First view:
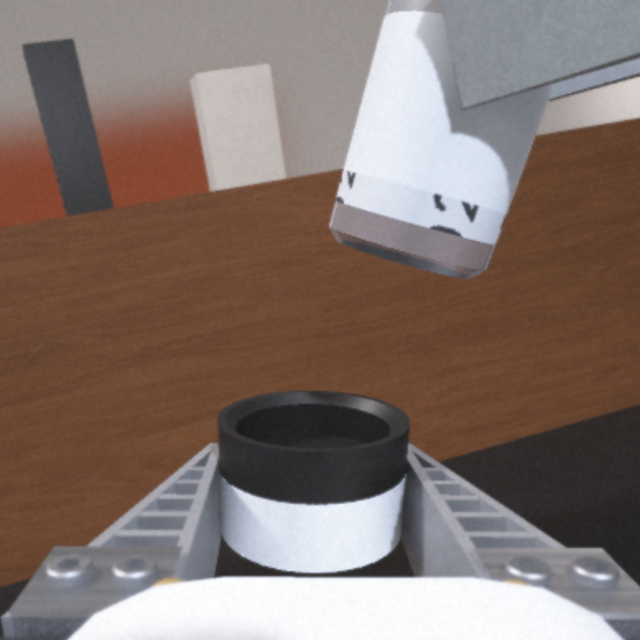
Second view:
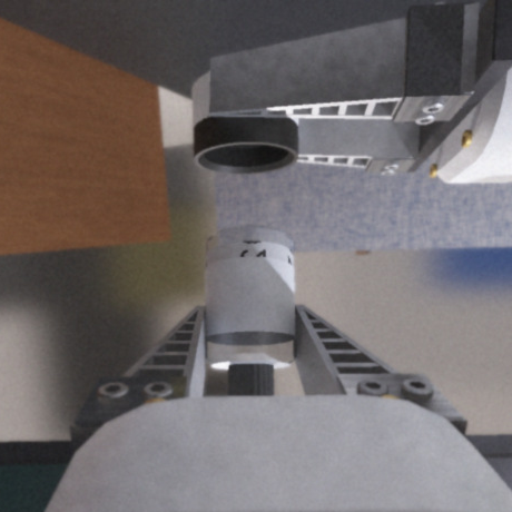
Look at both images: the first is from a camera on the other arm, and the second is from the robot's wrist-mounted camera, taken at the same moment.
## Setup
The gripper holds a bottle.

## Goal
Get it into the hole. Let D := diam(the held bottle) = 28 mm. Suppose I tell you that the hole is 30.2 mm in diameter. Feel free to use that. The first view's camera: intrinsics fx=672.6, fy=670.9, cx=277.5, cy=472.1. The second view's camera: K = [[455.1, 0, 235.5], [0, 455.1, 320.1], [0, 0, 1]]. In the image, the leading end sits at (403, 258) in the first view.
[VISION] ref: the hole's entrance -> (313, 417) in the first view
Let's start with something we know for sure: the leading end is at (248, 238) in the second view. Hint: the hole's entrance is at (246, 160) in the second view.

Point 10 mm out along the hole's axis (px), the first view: (314, 366)
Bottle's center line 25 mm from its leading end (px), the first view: (453, 100)
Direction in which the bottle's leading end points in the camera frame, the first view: [-0.24, 0.88, 0.40]
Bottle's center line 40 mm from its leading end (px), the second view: (250, 361)
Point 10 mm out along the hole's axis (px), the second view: (246, 188)
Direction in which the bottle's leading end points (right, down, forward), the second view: [-0.01, -0.98, 0.20]
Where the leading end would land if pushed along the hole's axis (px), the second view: (246, 146)
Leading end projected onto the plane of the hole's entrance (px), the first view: (391, 420)
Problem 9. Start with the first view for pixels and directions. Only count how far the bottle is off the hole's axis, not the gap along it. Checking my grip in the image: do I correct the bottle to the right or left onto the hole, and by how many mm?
Left, 15 mm
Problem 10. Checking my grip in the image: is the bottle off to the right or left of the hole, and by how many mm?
Right, 15 mm
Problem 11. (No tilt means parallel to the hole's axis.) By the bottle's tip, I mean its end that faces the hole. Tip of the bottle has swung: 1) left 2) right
1
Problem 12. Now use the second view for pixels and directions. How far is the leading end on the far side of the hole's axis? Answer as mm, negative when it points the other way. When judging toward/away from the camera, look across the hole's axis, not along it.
-15
